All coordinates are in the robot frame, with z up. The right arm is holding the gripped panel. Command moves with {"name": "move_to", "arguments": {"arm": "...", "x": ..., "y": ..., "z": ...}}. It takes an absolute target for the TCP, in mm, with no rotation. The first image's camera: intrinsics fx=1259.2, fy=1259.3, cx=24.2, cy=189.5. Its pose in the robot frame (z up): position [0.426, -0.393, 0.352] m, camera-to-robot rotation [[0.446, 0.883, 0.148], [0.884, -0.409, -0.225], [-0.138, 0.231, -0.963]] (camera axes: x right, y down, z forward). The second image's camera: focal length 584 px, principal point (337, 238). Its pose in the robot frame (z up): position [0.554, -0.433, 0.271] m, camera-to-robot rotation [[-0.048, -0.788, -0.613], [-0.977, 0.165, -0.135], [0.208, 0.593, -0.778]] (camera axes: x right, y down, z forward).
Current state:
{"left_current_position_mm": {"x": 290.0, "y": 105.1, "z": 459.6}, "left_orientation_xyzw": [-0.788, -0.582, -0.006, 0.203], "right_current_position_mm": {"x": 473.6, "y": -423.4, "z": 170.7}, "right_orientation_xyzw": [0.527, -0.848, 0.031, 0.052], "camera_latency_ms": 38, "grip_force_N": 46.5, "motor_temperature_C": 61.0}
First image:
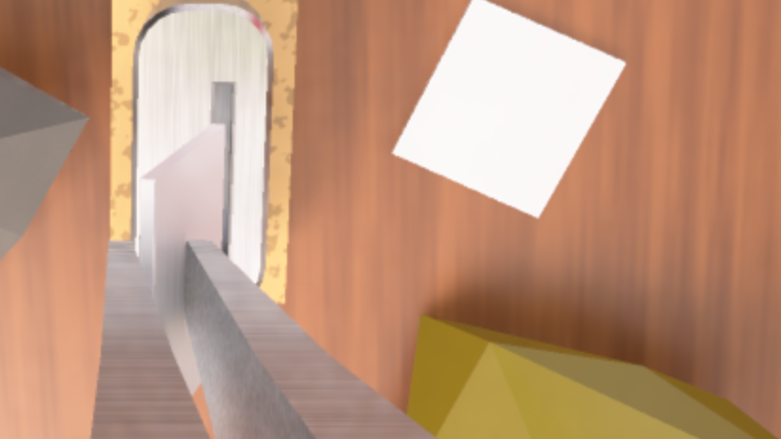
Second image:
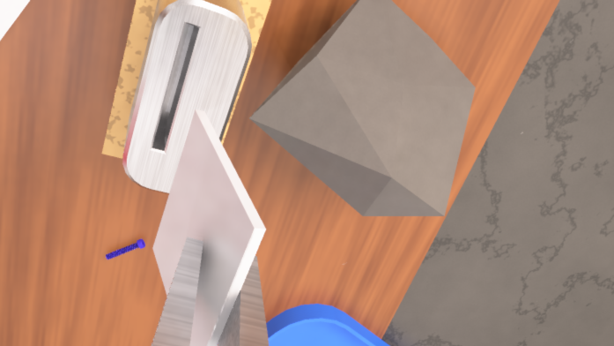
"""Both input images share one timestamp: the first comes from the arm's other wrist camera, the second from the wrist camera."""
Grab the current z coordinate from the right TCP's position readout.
170.7 mm

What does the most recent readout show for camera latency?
38 ms

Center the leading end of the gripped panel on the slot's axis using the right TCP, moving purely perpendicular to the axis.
{"name": "move_to", "arguments": {"arm": "right", "x": 476.0, "y": -422.9, "z": 170.7}}
